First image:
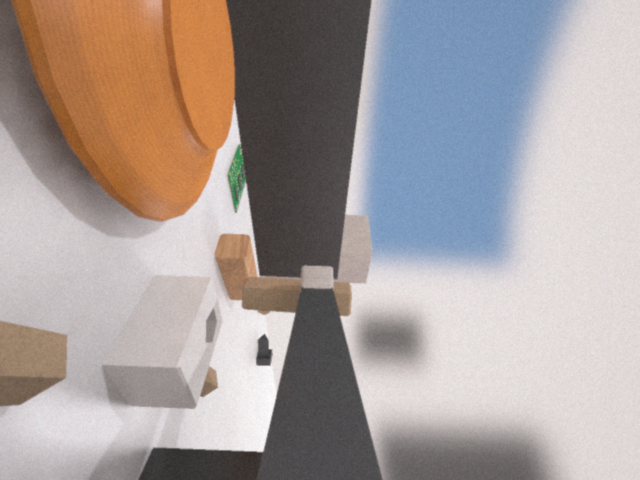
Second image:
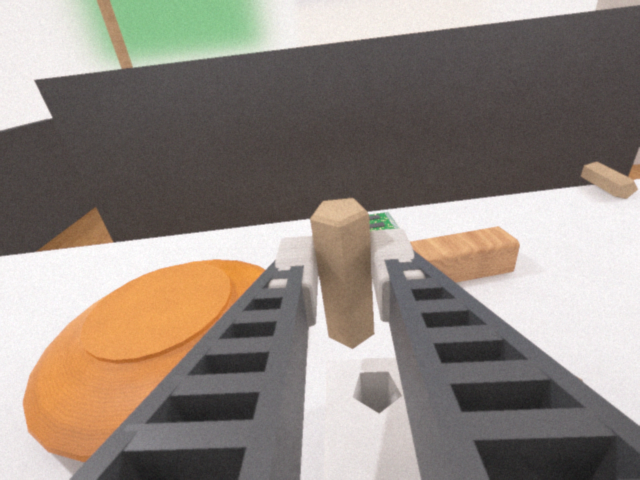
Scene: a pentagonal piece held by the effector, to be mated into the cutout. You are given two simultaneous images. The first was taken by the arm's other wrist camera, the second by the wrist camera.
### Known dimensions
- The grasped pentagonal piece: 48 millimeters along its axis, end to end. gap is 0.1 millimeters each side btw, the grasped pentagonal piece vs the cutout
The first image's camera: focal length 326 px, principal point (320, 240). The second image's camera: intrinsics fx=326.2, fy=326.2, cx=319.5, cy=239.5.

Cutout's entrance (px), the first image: (211, 326)
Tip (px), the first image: (245, 294)
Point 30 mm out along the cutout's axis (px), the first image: (279, 329)
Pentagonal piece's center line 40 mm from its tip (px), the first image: (332, 300)
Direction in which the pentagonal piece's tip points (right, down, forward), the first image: [-1.00, -0.06, 0.03]
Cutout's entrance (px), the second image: (376, 389)
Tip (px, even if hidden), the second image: (351, 332)
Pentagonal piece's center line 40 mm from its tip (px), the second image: (341, 235)
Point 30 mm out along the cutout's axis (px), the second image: (374, 323)
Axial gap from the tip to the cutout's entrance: 13.1 mm
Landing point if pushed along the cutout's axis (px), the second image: (353, 357)
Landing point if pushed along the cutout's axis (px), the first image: (216, 293)
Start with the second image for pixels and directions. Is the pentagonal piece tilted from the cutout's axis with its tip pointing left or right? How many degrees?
Right, 1°
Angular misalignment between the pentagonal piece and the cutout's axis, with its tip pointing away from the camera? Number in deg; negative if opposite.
2
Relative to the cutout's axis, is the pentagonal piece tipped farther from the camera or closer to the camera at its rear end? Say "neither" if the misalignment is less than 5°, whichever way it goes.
neither
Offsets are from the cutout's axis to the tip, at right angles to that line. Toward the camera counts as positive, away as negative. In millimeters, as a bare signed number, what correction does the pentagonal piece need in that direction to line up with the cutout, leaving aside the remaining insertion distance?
13.1
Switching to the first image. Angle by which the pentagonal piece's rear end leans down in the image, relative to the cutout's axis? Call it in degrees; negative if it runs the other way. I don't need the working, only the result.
1
